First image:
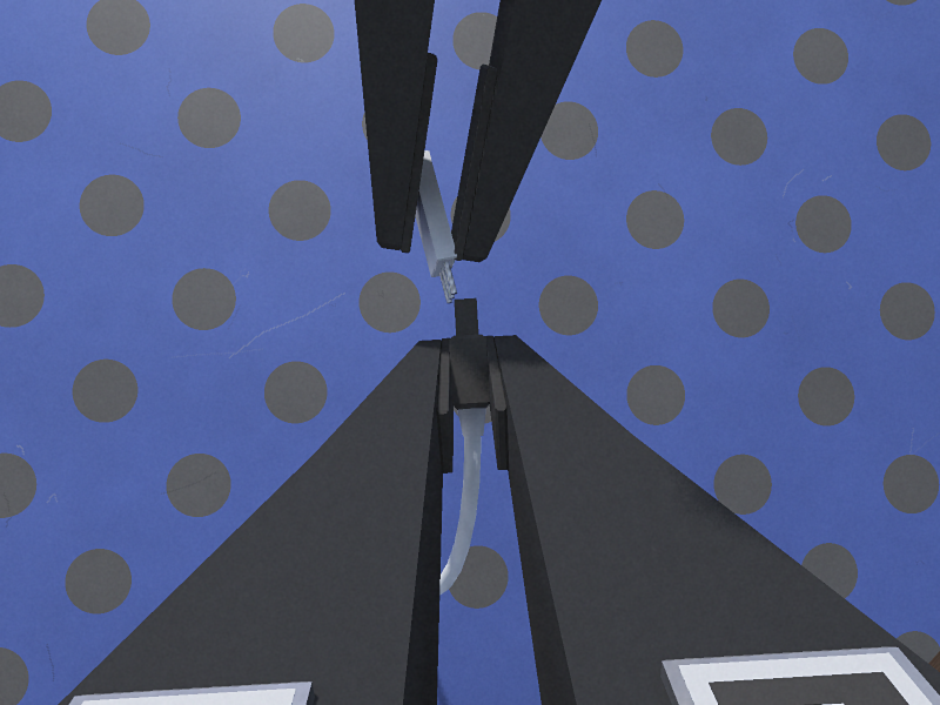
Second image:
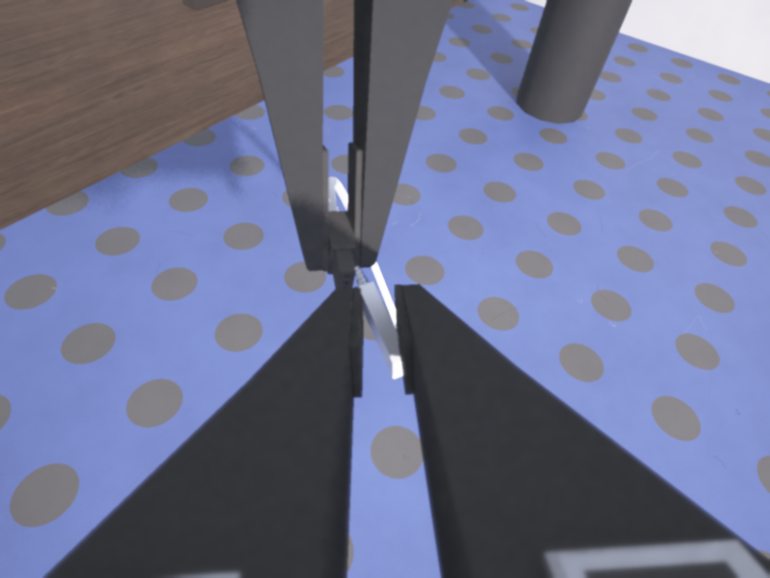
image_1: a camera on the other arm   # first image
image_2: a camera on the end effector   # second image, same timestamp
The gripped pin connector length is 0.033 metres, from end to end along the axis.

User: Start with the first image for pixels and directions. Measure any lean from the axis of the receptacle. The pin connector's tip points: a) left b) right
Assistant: b
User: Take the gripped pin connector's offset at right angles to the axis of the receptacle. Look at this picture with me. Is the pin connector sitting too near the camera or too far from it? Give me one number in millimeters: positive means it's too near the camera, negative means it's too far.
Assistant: +5.1 mm
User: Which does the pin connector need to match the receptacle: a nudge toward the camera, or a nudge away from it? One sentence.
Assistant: It needs a nudge away from the camera.
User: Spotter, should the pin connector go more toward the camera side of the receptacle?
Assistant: No
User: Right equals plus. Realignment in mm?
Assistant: 3.0 mm
